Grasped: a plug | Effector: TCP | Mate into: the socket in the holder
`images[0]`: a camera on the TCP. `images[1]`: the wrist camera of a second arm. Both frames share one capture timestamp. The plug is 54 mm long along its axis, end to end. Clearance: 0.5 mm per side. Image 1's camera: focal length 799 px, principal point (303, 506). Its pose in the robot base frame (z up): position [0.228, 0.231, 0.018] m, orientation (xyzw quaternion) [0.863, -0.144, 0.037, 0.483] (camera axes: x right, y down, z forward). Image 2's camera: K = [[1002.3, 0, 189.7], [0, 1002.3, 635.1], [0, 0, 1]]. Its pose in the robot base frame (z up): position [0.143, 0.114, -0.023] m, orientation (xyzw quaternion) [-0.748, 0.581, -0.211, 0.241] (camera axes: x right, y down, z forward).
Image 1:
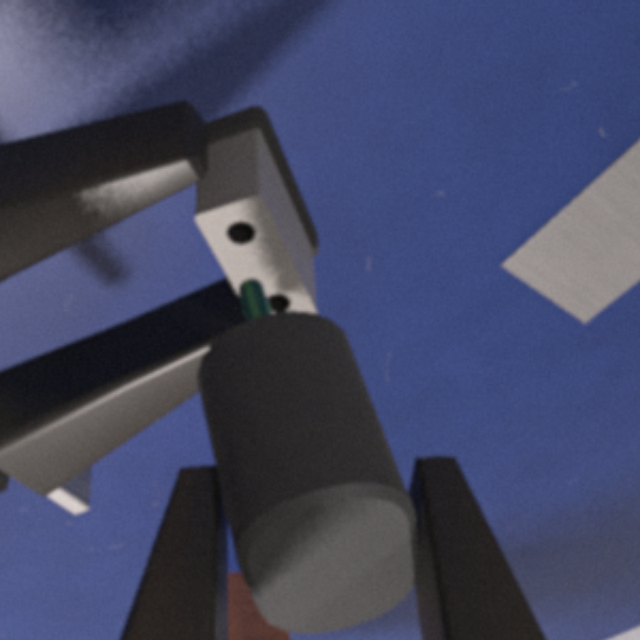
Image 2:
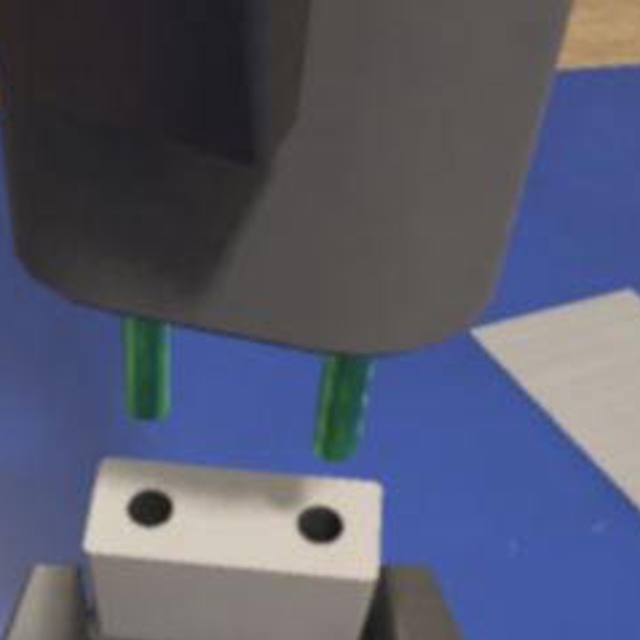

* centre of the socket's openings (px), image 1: (260, 270)
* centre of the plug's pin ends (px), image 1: (261, 326)
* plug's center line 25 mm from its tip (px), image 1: (291, 427)
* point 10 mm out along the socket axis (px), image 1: (261, 307)
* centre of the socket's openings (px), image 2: (234, 516)
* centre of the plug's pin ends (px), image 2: (238, 430)
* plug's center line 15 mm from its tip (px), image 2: (248, 293)
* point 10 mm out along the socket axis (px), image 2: (238, 460)
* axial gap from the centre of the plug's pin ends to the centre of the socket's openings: 14.7 mm
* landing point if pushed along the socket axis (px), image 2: (233, 517)
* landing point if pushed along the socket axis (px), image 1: (259, 269)
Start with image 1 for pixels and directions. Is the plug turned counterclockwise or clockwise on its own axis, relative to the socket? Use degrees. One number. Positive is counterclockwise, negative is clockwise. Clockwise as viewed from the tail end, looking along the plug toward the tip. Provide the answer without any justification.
-10.7
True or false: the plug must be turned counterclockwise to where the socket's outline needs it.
True
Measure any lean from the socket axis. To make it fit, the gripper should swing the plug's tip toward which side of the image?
Right
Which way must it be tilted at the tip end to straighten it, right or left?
right
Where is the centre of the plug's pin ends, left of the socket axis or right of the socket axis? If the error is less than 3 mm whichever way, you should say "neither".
neither
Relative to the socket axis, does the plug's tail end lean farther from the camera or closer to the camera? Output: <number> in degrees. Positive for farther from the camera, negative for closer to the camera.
-4.4
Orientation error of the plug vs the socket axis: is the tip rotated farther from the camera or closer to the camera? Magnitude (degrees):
4.4° farther
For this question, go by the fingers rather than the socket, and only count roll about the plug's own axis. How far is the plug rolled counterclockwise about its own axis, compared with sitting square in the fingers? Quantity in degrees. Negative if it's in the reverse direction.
8.7
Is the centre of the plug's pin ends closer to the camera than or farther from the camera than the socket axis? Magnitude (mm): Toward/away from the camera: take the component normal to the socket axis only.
0.1 mm closer
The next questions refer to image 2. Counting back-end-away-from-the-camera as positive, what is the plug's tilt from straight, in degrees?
11.5 degrees
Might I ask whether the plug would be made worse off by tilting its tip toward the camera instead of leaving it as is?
Yes
